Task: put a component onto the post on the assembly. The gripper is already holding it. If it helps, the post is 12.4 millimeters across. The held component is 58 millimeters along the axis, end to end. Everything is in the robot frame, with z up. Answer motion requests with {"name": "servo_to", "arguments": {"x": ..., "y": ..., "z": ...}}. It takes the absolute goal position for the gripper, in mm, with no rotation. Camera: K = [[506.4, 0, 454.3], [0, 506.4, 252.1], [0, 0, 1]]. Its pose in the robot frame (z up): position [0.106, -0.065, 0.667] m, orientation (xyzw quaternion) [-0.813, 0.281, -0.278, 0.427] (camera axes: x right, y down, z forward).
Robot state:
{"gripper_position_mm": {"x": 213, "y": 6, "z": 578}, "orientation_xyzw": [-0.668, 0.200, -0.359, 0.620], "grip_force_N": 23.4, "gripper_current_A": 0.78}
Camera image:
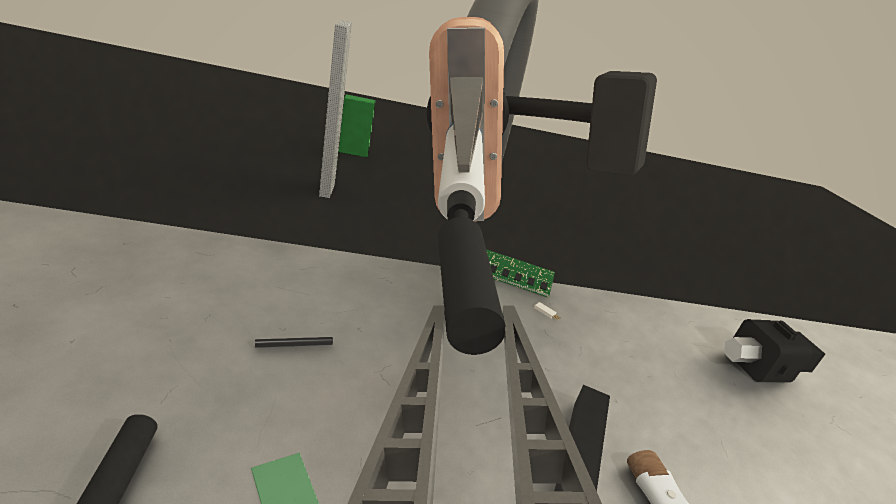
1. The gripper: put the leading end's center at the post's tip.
{"name": "servo_to", "arguments": {"x": 218, "y": 11, "z": 580}}
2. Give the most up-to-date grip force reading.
23.4 N
